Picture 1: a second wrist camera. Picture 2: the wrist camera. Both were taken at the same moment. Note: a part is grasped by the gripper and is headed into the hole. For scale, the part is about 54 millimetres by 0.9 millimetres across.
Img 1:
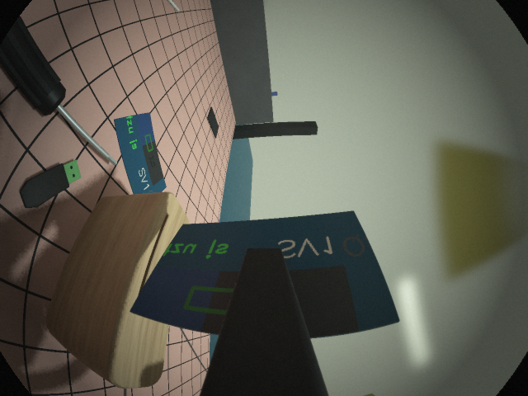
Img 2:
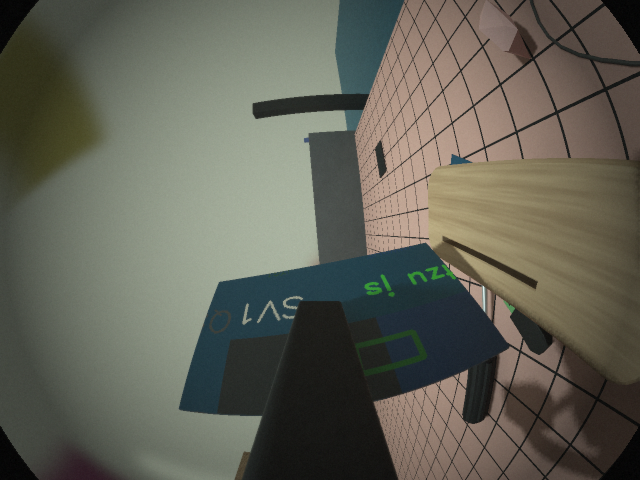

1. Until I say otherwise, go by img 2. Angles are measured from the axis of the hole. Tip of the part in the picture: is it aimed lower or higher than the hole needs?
higher
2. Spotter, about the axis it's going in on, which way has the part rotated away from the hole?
Clockwise
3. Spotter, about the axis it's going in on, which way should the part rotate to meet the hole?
Counterclockwise
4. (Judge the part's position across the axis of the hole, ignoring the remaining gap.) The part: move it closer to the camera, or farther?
Farther
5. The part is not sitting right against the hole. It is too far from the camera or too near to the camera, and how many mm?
Too near to the camera, by 2.1 mm.
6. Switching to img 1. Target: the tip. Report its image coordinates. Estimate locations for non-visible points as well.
(159, 261)
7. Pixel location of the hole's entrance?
(152, 255)
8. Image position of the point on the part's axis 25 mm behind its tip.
(208, 264)
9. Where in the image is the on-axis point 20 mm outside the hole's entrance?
(186, 259)
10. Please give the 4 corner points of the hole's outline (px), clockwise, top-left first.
(167, 212), (169, 215), (138, 308), (135, 306)
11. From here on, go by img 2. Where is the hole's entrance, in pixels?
(478, 256)
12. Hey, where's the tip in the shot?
(462, 284)
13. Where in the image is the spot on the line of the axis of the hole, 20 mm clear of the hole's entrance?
(431, 263)
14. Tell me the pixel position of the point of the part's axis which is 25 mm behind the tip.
(392, 305)
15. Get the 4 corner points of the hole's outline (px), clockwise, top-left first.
(441, 236), (536, 281), (534, 289), (441, 240)
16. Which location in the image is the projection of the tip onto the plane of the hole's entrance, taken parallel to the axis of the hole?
(485, 279)
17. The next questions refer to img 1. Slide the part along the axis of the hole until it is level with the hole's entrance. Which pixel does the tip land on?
(141, 259)
